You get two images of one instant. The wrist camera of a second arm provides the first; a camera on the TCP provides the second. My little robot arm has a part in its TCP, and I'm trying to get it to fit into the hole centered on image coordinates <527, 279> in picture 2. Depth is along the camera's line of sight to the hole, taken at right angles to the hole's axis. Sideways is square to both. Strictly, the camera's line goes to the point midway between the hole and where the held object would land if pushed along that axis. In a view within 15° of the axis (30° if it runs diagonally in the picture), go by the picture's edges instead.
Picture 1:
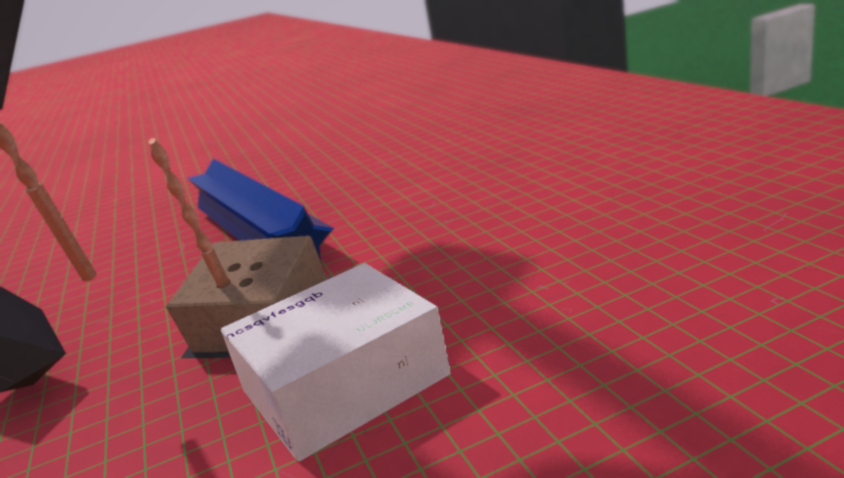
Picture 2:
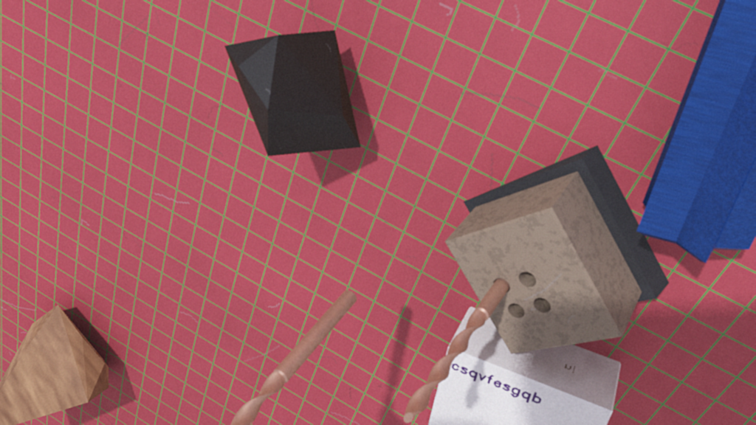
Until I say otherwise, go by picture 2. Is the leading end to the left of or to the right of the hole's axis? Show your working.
Leading end at (351, 295), hole at (527, 279)
Gap along the axis ≈ 22.7 mm
Pushed straight in, it lands at (397, 247)
Its miss has a component of 120.0 px left
Scale that way ≈ 3.98 px/mm
Offset = 120.0 / 3.98 = 30.2 mm
Answer: left

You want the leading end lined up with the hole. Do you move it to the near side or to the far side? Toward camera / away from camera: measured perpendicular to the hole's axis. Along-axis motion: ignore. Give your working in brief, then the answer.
Picture 2: leading end at (351, 295), hole at (527, 279)
Picture 1: leading end at (90, 277), hole at (234, 267)
Let g be the gap along the axis, d the offset away from picture 2's camera, and s the offset to the right in picture 2
s ≈ -30.1 mm
In picture 2 it looks 26.5 mm out along the axis: 0.65 g + 0.75 d + 0.11 s = 26.5
In picture 1 it looks 13.1 mm out along the axis: 0.86 g - 0.49 d - 0.11 s = 13.1
Solving: g = 22.8 mm, d = 20.0 mm
Answer: near side

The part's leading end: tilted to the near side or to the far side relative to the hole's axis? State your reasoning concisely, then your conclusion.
If it were straight, the part would be seen about 51° from end-on
It's seen about 54° from end-on
Its tail end leans 54 - 51 = 3° to the far side, so its leading end points to the near side
Answer: near side
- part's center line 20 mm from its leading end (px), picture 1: (51, 215)
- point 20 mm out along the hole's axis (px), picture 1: (208, 213)
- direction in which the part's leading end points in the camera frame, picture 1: [0.17, 0.78, 0.60]
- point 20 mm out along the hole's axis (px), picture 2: (494, 328)
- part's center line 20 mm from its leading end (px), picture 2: (302, 350)
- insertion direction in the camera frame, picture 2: [0.51, -0.47, 0.71]
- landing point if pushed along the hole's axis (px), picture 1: (130, 340)

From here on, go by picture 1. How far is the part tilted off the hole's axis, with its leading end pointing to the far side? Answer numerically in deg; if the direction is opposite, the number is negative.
+4

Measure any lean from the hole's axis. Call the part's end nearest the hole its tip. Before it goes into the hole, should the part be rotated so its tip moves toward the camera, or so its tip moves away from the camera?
It should be rotated so its tip moves toward the camera.
